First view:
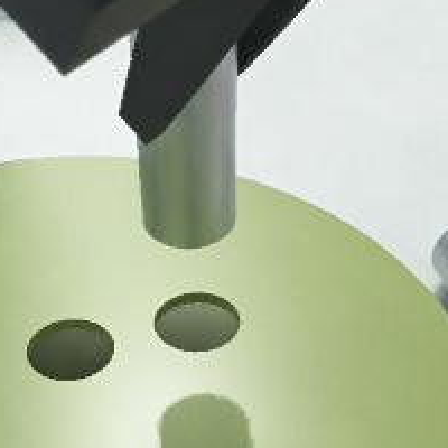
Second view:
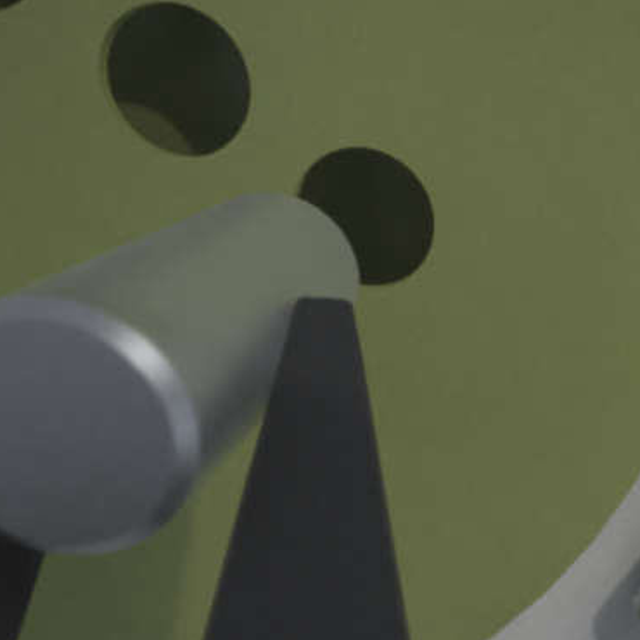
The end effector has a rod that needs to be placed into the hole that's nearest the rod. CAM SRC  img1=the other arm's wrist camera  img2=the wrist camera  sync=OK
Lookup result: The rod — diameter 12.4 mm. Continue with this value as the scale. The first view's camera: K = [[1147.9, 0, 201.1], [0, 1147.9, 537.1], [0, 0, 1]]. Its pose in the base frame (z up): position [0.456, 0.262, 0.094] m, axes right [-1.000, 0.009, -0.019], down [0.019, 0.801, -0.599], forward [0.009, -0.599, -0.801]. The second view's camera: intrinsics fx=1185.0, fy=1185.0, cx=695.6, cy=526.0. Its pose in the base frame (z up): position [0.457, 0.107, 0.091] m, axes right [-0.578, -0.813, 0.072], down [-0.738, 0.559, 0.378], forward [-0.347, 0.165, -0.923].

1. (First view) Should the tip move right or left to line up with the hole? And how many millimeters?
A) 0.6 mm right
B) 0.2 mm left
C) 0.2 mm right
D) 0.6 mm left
A
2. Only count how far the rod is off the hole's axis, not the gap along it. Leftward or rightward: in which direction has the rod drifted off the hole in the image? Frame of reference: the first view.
Leftward
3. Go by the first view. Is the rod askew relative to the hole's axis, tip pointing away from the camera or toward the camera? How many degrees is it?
0.0°
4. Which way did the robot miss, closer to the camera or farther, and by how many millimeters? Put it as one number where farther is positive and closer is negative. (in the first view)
-3.0 mm
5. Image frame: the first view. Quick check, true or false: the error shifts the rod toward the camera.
True
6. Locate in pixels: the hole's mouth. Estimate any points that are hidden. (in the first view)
(197,321)
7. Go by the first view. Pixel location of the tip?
(189,222)
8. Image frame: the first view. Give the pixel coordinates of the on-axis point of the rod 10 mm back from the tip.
(187,158)
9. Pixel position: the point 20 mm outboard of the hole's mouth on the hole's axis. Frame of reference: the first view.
(193,210)
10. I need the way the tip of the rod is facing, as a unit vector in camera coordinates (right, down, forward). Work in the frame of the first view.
[0.02, 0.60, 0.80]
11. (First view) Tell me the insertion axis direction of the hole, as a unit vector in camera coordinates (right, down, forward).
[0.02, 0.60, 0.80]
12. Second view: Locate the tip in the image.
(278,274)
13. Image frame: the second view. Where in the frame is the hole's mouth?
(363,219)
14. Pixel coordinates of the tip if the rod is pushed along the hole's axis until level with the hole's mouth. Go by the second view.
(334,234)
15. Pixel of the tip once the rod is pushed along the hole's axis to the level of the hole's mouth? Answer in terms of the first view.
(193,335)
